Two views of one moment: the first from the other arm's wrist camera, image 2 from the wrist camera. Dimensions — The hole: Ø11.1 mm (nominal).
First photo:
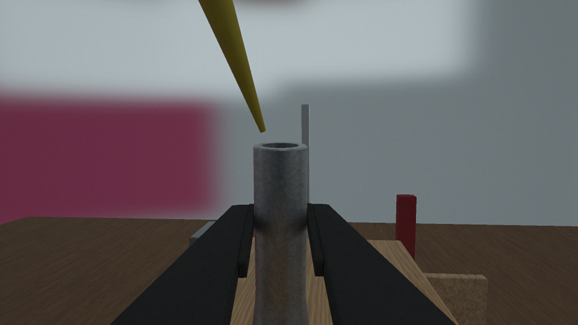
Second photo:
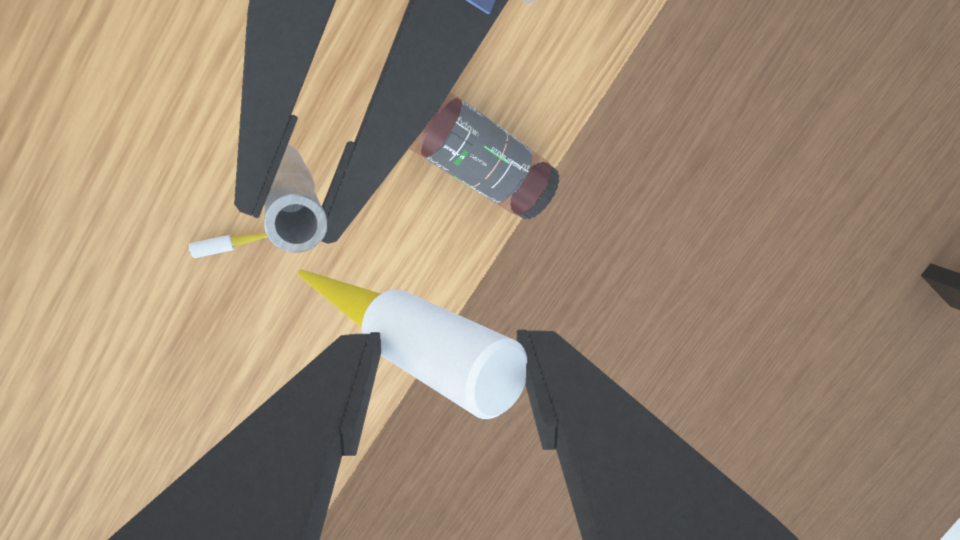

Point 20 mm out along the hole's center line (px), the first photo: [280, 75]
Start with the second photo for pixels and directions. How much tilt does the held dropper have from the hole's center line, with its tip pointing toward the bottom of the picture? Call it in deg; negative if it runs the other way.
0.6
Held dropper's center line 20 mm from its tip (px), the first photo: [241, 71]
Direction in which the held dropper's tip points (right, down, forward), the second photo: [-0.65, -0.22, 0.72]
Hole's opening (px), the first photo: [280, 145]
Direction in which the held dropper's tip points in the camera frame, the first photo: [0.30, 0.89, 0.35]
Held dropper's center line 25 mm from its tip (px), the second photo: [345, 296]
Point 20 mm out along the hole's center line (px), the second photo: [300, 242]
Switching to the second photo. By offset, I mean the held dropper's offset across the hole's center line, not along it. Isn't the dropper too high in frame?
No
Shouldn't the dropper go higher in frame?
Yes
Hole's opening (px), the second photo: [296, 224]
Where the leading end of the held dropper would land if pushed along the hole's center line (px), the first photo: [263, 140]
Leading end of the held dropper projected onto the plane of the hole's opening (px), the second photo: [300, 269]
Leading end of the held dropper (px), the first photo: [263, 131]
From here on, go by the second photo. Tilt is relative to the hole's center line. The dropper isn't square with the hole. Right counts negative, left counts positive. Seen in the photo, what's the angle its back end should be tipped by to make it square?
20.6°
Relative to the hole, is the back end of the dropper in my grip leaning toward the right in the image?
Yes
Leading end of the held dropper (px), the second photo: [301, 273]
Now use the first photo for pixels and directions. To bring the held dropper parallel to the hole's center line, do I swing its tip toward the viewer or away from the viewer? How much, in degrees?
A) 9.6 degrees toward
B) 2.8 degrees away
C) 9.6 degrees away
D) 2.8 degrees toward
A
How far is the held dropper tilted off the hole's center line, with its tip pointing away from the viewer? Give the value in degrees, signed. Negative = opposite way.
9.6
